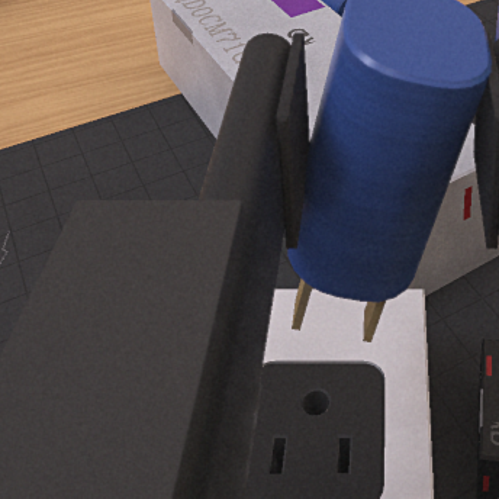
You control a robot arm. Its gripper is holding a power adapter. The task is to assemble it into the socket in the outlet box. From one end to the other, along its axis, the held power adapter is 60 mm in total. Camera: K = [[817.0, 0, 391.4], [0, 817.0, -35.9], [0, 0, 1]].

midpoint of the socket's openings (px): [313, 428]
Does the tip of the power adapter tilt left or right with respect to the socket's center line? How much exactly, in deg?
left, 14°
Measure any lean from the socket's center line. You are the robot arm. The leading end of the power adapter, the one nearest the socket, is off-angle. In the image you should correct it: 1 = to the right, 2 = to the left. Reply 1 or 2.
1
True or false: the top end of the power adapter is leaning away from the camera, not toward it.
False
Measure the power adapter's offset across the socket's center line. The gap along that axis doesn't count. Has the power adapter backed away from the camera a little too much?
Yes
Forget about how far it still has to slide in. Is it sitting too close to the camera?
No
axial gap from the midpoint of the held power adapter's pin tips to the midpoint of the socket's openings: 33 mm
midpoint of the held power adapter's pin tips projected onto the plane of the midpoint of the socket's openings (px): [339, 416]
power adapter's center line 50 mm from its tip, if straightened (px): [324, 68]
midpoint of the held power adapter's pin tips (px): [334, 297]
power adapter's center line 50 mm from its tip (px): [401, 82]
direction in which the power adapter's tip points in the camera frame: [-0.24, 0.86, 0.46]
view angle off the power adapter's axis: 41°
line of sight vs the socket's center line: 34°
